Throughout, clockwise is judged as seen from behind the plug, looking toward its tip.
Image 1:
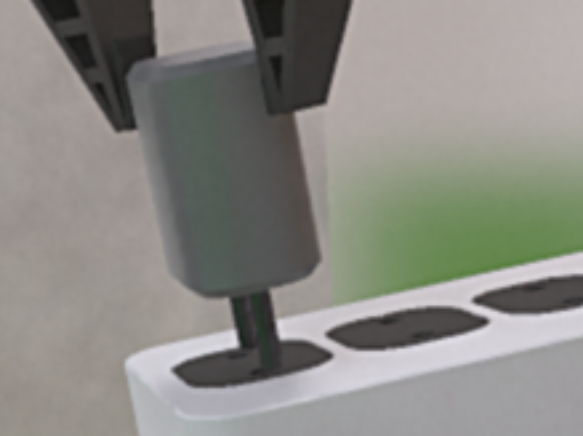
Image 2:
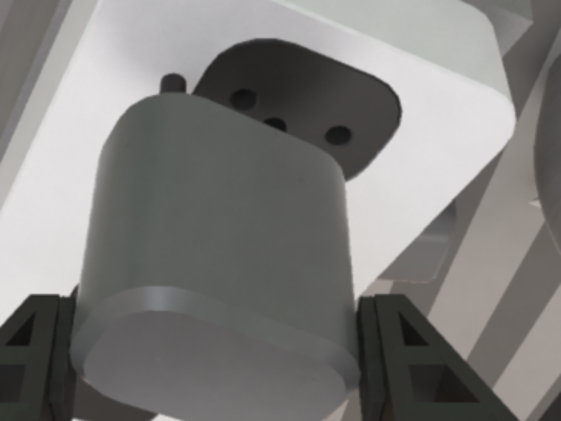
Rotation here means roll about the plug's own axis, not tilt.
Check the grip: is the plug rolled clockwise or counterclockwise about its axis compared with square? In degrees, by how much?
Clockwise, 28°
